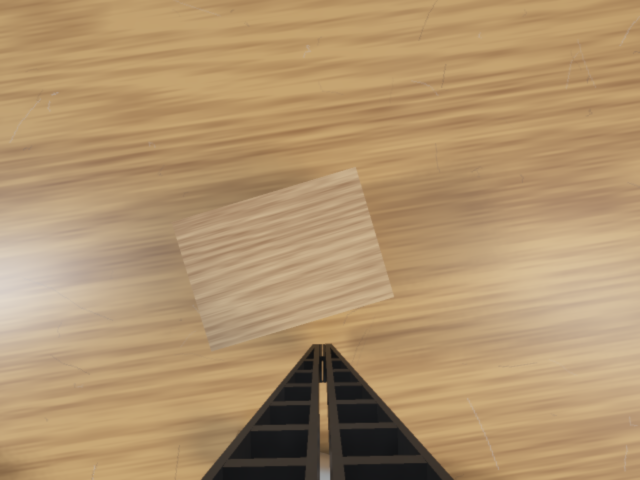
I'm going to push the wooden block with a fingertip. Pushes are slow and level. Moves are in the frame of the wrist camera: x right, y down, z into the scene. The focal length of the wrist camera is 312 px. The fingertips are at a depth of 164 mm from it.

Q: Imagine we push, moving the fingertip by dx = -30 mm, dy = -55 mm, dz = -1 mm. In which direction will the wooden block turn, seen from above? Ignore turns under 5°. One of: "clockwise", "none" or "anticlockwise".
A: clockwise

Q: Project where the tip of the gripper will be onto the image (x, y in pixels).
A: (264, 251)

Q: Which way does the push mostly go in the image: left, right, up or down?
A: up

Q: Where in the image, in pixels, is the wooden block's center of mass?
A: (289, 255)

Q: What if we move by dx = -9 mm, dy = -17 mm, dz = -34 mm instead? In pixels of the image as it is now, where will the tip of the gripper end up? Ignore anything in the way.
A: (300, 346)

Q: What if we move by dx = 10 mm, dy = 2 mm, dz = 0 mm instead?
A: (341, 359)

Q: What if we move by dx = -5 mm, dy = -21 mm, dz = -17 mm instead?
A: (311, 325)
